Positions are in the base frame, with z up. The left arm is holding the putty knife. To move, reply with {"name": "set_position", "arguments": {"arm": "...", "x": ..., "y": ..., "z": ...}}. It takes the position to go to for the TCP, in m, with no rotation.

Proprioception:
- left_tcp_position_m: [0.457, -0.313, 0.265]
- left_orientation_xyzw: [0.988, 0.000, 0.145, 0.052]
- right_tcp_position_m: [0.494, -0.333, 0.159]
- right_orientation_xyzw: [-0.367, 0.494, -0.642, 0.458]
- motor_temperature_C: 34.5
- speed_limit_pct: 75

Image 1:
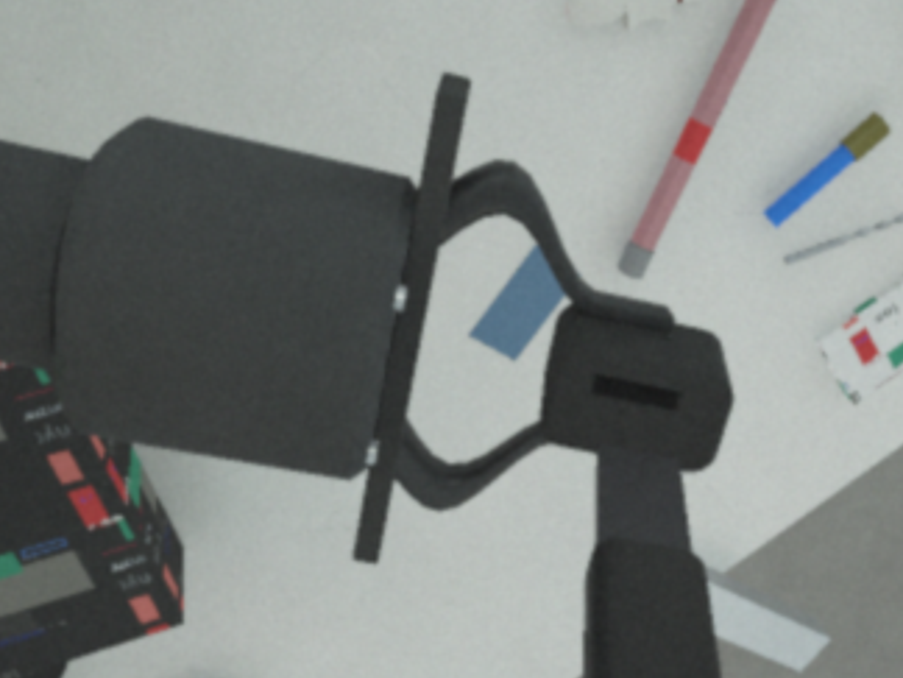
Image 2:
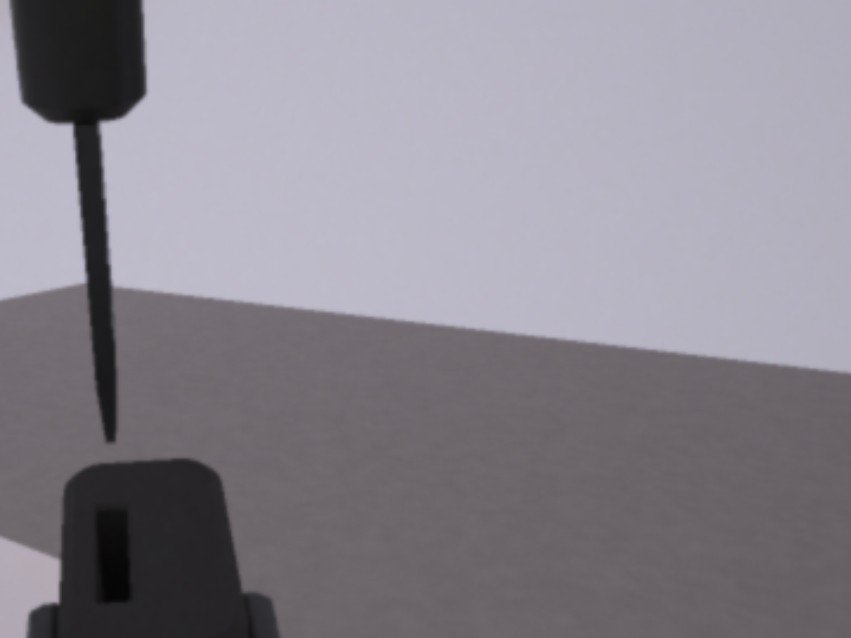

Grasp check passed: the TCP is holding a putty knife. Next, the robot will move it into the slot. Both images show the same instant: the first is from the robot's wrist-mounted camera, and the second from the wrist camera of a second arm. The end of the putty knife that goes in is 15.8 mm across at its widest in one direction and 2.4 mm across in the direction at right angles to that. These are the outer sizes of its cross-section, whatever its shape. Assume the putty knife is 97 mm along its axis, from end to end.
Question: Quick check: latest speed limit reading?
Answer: 75%
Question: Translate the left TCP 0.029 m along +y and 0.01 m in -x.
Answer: {"name": "set_position", "arguments": {"arm": "left", "x": 0.447, "y": -0.284, "z": 0.265}}
